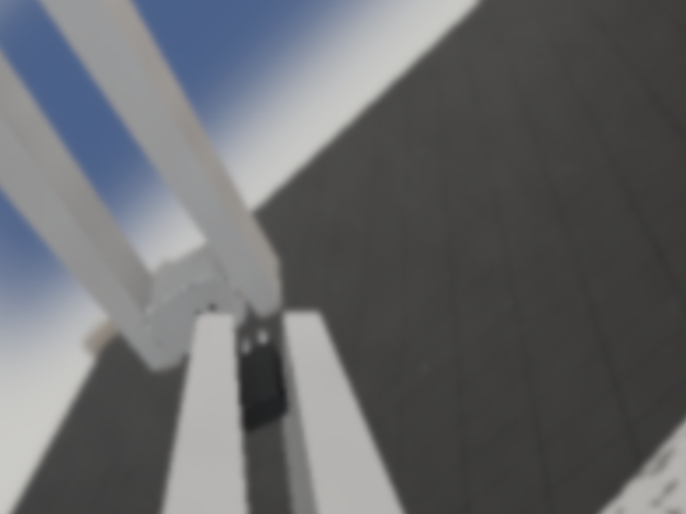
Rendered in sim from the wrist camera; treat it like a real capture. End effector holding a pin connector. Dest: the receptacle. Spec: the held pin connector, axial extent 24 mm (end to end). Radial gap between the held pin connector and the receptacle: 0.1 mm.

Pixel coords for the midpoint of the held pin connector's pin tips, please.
[254, 337]

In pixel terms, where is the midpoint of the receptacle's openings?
[204, 312]

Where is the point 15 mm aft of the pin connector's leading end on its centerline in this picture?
[259, 382]

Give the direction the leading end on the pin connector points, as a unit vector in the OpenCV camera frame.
[0.01, -0.19, 0.98]

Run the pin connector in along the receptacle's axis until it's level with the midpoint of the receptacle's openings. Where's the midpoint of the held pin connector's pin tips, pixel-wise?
[256, 264]

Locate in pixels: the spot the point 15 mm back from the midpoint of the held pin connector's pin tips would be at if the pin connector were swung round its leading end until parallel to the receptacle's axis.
[253, 385]

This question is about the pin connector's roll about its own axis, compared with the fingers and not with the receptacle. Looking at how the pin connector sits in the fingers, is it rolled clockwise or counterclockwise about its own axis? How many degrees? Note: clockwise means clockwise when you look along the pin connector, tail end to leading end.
Can't tell exactly from this view: probably between 7° counterclockwise and 47° counterclockwise. I'd look again from closer, or from another side.

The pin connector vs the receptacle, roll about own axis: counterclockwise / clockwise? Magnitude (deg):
Can't tell exactly from this view: probably between 21° clockwise and 19° counterclockwise. A closer look or another angle would help.

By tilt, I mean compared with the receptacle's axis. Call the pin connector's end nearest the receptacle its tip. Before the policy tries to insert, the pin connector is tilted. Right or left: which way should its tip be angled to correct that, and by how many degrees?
Right, 3 degrees

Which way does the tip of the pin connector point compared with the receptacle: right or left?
Left

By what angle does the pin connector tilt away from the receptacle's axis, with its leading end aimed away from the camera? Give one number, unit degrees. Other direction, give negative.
2

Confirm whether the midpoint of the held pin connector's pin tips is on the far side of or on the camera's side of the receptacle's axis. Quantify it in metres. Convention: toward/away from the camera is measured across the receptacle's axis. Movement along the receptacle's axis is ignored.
0.0088 m to the camera's side

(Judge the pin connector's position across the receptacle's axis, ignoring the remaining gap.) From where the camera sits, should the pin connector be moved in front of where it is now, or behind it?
behind

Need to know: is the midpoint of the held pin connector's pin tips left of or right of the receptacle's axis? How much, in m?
0.0075 m right

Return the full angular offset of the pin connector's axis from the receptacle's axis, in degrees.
3
